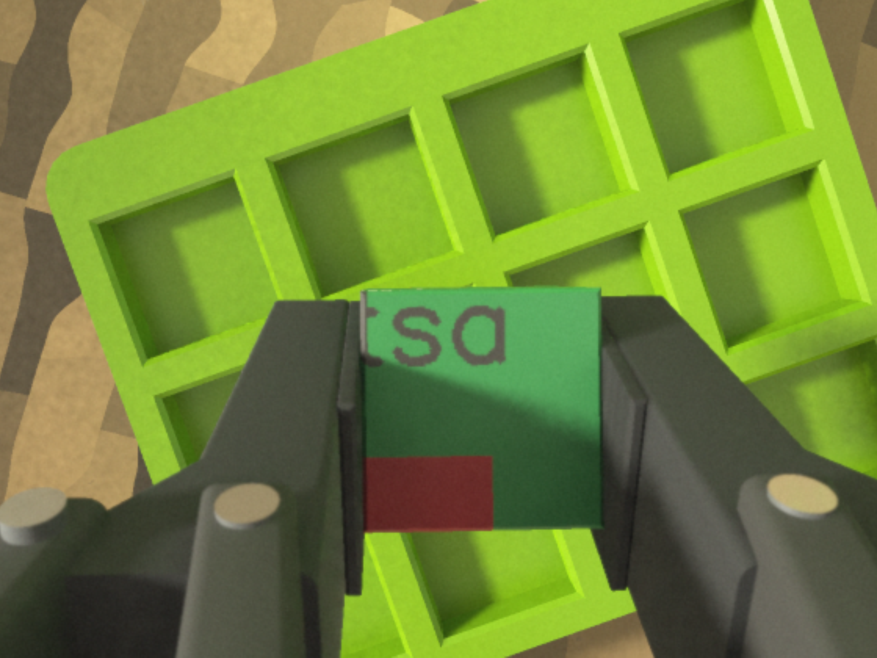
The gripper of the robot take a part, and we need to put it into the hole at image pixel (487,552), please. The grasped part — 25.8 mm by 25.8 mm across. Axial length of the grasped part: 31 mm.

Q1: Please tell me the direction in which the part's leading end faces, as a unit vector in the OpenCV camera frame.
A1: [-0.02, 0.00, 1.00]
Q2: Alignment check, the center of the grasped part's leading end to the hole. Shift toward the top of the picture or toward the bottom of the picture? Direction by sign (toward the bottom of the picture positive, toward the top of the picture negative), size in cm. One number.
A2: +4.14
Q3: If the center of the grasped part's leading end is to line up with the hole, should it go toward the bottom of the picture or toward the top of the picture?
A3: down
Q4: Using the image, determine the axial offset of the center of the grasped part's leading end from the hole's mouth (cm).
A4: 4.26
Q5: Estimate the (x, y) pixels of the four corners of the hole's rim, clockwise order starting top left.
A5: (397, 509), (531, 462), (577, 594), (444, 641)
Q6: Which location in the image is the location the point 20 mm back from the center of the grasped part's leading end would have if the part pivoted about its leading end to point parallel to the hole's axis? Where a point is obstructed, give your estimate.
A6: (471, 403)
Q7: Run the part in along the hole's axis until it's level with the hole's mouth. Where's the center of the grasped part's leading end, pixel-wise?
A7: (442, 342)
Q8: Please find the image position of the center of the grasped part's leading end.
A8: (458, 377)
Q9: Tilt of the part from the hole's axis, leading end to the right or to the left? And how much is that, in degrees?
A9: 0.3° left
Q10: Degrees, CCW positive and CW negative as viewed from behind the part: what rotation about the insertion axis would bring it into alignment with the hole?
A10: 18.7°
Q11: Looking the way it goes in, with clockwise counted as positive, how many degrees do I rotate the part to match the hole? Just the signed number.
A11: -18.7
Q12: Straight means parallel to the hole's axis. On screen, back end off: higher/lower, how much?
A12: Higher, 2.4°
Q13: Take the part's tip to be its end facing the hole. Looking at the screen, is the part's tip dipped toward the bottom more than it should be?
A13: Yes
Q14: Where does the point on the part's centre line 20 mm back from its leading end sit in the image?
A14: (472, 396)
